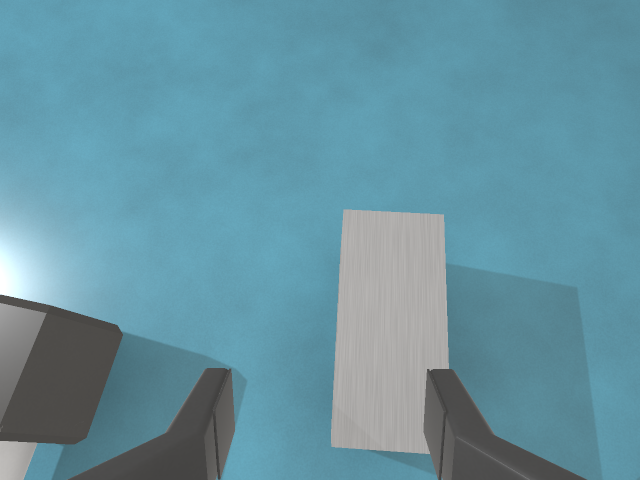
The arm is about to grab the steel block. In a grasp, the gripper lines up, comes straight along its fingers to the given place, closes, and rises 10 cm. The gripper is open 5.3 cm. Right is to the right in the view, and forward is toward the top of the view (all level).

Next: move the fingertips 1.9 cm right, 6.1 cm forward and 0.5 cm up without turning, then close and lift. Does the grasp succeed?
No.
